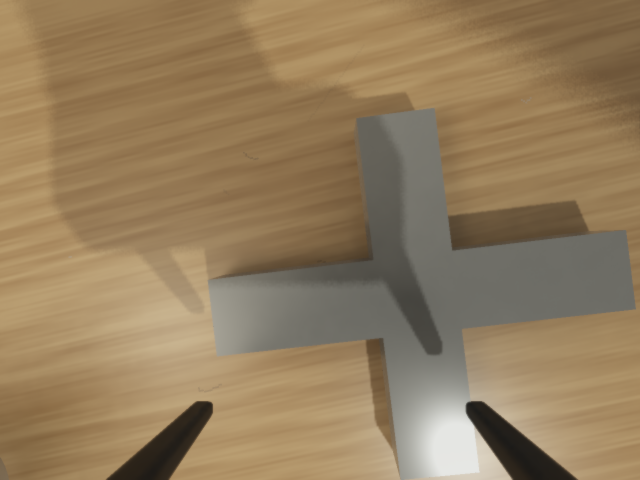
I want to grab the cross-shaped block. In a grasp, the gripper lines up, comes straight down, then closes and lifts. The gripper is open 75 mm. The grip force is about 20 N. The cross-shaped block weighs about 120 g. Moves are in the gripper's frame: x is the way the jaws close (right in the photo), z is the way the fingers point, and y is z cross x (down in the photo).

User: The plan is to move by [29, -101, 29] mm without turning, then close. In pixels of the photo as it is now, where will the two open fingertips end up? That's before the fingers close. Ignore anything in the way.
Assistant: [311, 103] and [519, 97]

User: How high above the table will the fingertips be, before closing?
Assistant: 13 mm

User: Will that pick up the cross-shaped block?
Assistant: No

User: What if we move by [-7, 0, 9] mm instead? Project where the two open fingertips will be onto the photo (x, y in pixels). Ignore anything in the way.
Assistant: [200, 397] and [434, 397]
